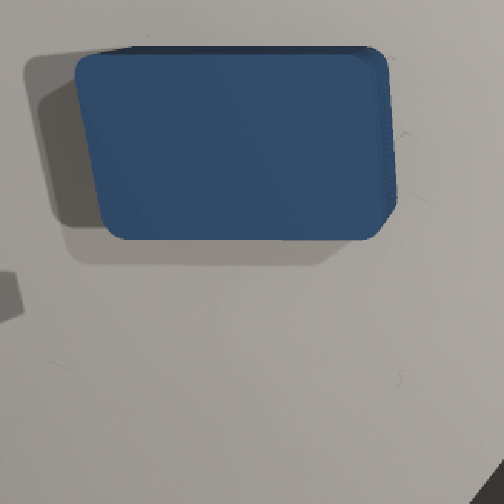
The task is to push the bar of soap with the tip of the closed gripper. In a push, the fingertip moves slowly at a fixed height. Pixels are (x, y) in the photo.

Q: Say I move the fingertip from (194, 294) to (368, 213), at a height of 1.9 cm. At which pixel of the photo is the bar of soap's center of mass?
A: (247, 142)

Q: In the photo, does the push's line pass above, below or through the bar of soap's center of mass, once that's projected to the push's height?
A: Below it

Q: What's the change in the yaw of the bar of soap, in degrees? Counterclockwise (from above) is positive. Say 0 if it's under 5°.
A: 14
